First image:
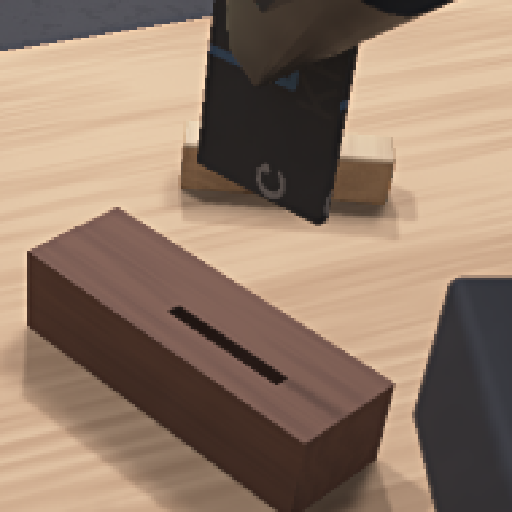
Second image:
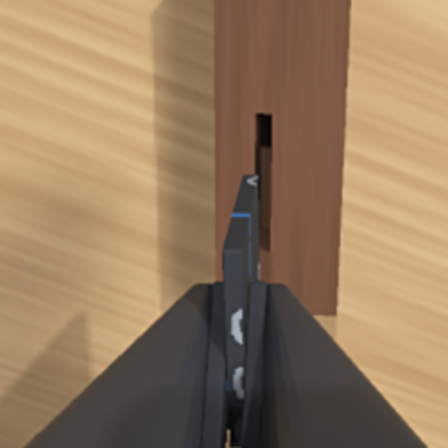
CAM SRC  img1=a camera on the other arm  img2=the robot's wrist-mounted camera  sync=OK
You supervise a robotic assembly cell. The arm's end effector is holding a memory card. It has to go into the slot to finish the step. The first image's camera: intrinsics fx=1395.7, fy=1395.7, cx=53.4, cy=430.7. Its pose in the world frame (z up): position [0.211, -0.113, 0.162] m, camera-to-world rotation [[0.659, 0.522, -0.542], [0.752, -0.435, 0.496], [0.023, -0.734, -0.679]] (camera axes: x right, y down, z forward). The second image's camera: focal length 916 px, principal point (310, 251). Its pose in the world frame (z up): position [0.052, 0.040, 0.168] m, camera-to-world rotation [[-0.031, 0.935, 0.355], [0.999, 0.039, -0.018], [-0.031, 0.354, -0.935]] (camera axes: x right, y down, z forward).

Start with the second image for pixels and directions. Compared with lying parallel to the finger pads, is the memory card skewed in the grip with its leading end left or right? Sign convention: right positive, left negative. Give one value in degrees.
0

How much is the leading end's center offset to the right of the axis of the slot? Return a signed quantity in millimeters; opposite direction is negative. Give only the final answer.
1.2

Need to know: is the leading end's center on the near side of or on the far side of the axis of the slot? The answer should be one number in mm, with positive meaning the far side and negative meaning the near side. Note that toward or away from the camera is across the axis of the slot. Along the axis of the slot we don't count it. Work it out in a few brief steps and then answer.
The second image: leading end at (252, 256), slot at (263, 184)
The first image: leading end at (259, 192), slot at (226, 344)
Let g be the gap along the axis, d the offset away from the second image's camera, and s the offset to the right in the second image
s ≈ 1.2 mm
In the second image it looks 10.3 mm out along the axis: 0.3 g + 0.96 d - 0.01 s = 10.3
In the first image it looks 23.2 mm out along the axis: 0.78 g - 0.49 d + 0.38 s = 23.2
Solving: g = 30.0 mm, d = 1.4 mm
So: 1.4

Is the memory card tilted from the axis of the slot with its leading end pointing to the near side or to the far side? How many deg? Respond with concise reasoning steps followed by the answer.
If it were straight, the memory card would be seen about 22° from end-on
It's seen about 20° from end-on
Its tail end leans 22 - 20 = 2° to the near side, so its leading end points to the far side
So: Far side, 2 degrees

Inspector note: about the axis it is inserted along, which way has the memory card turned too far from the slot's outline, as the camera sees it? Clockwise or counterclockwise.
counterclockwise

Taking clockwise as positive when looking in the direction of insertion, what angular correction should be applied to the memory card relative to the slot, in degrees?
2°

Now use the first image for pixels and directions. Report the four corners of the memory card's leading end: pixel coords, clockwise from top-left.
(196, 163), (205, 159), (327, 222), (318, 227)

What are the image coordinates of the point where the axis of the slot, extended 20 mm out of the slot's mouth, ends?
(240, 244)

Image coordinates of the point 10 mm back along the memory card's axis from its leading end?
(268, 132)

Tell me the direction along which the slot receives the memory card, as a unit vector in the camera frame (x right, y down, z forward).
[-0.02, 0.73, 0.68]

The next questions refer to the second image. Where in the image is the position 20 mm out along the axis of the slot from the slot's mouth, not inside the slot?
(252, 222)

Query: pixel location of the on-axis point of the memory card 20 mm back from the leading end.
(242, 311)

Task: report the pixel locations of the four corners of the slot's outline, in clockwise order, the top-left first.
(255, 112), (272, 113), (270, 252), (253, 251)

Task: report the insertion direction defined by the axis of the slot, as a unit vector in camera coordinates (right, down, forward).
[0.03, -0.35, 0.93]

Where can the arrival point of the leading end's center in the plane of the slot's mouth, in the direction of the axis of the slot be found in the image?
(267, 194)

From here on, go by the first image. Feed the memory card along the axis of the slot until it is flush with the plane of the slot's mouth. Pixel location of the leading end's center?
(237, 347)

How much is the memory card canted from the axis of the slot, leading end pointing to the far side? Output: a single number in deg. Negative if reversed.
-2

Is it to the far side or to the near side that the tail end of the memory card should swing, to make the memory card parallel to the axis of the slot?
Near side

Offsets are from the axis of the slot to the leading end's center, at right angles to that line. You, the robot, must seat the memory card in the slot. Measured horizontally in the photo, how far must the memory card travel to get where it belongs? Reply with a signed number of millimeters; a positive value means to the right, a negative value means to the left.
-1.9 mm

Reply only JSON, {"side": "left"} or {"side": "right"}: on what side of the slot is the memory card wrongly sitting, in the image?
{"side": "right"}
